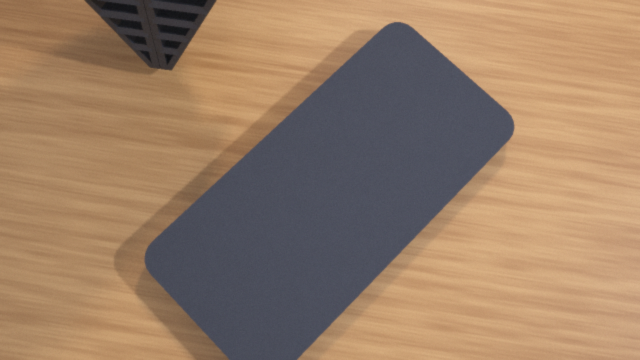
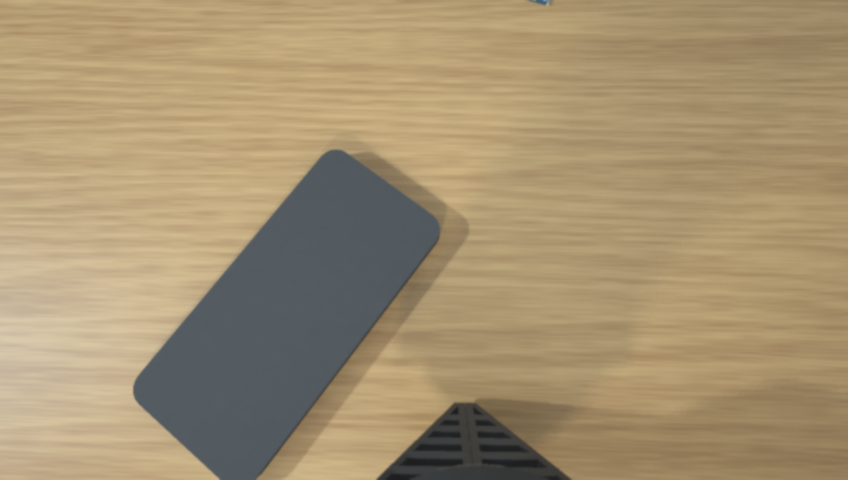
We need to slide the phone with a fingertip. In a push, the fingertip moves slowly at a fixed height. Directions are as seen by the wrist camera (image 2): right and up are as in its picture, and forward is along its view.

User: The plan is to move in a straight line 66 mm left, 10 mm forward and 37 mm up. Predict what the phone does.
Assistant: It slides along with almost no turn.
